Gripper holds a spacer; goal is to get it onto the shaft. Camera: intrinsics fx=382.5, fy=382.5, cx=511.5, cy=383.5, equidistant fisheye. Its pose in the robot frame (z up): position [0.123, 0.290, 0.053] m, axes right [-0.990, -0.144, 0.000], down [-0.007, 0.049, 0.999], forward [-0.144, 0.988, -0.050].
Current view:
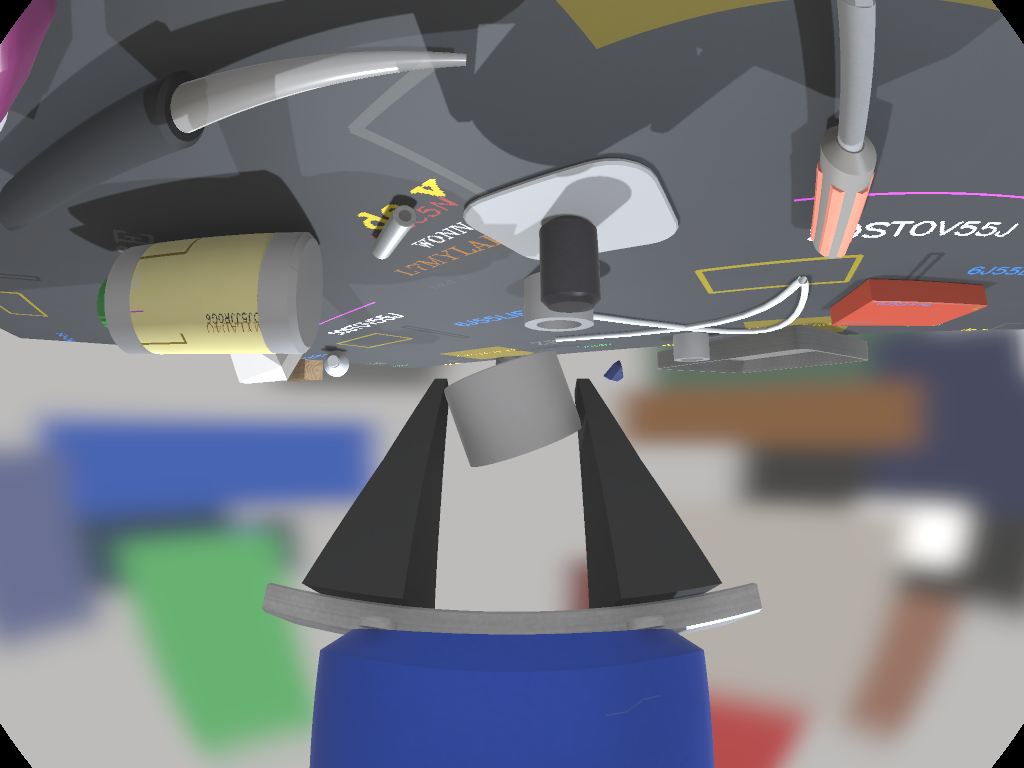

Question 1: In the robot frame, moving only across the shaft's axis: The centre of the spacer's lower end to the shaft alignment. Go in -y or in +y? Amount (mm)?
2.7 mm +y

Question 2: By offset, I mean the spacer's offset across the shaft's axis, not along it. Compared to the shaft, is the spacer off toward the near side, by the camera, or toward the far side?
Toward the near side, 6.7 mm.

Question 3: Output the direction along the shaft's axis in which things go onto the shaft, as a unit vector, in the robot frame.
[0.00, 0.00, -1.00]

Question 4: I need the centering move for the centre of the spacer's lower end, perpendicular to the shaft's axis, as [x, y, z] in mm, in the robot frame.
[-19.6, 2.7, 0.0]

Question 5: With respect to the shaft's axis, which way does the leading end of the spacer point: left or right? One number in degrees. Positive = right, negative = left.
-20

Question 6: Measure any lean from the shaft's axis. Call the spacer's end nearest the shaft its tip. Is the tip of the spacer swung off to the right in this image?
No.

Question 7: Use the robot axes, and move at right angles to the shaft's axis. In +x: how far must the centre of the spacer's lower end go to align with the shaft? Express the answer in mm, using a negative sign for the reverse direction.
-19.6

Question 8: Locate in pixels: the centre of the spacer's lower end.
[499, 371]

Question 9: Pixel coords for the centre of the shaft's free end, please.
[571, 307]

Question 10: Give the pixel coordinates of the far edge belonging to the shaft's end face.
[569, 312]

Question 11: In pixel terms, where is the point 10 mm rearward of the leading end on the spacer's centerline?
[513, 409]

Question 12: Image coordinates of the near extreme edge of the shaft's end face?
[573, 301]

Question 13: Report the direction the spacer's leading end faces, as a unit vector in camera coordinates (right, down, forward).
[-0.34, -0.94, 0.06]

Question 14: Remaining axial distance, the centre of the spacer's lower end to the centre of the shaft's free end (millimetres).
17.8 mm

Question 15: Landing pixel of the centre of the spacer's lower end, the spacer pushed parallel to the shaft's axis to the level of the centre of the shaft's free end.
[499, 301]

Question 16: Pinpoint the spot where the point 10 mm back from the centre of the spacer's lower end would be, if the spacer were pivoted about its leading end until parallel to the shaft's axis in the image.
[499, 411]
